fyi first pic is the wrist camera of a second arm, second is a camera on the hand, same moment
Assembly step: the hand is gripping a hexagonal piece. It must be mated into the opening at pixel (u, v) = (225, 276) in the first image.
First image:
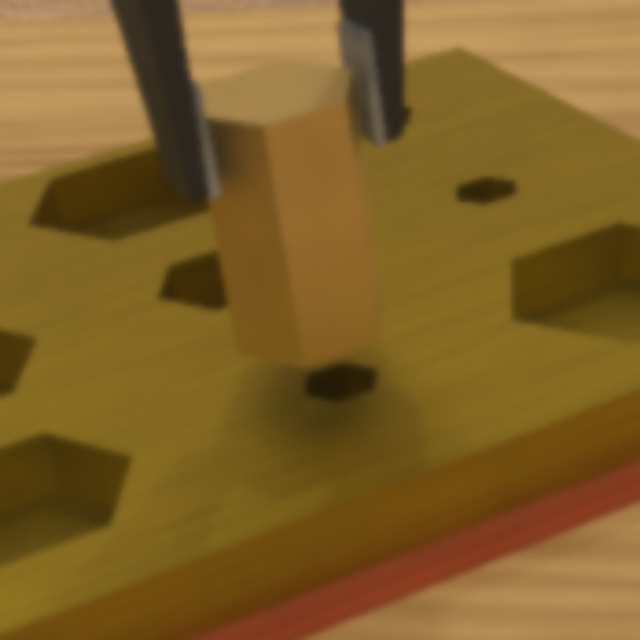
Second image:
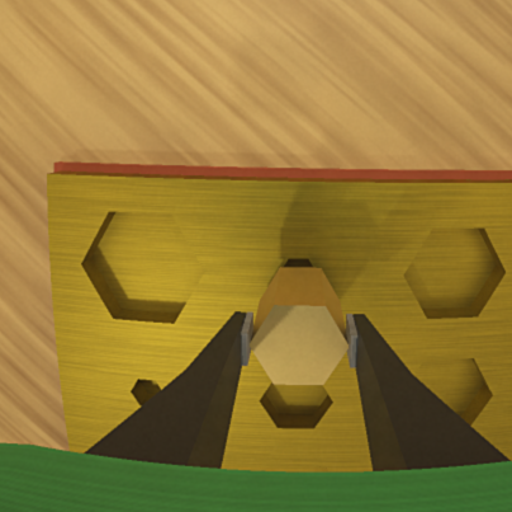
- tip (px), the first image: (312, 327)
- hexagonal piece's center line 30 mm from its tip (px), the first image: (282, 143)
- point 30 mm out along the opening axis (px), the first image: (193, 110)
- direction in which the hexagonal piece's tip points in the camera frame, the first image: [0.12, 0.83, 0.55]
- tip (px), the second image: (299, 300)
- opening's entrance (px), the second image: (296, 401)
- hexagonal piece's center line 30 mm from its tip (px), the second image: (299, 335)
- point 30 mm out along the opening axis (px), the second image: (295, 447)
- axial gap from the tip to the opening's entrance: 6.7 mm
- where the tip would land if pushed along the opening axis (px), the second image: (300, 294)
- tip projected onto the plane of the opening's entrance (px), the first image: (318, 366)

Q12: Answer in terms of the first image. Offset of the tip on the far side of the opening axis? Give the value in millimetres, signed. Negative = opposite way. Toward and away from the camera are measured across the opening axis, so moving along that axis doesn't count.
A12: -37.3

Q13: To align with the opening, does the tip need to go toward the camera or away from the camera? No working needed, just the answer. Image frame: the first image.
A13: away
